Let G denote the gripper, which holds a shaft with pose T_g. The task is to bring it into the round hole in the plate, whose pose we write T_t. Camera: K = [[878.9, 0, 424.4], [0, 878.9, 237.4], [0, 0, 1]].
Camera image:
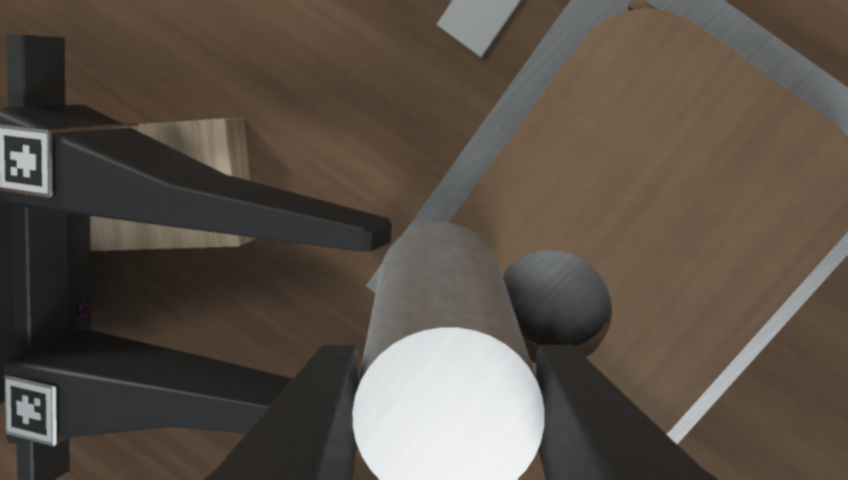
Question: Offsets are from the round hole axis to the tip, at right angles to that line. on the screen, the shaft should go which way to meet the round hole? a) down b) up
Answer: a
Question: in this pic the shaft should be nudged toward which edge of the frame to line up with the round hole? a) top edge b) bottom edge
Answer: b
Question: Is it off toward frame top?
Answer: Yes
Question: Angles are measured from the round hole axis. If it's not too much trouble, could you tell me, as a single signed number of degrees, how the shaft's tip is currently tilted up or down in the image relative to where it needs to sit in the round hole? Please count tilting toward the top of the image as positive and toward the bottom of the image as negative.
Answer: +3.0°
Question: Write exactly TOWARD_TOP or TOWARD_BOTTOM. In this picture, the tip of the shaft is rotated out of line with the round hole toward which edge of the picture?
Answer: TOWARD_TOP
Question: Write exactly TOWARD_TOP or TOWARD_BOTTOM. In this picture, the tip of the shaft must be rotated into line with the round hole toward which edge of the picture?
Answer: TOWARD_BOTTOM
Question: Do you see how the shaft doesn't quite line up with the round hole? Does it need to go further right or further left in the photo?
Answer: It needs to go further right.
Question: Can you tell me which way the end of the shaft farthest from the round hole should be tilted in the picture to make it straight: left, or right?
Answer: Left
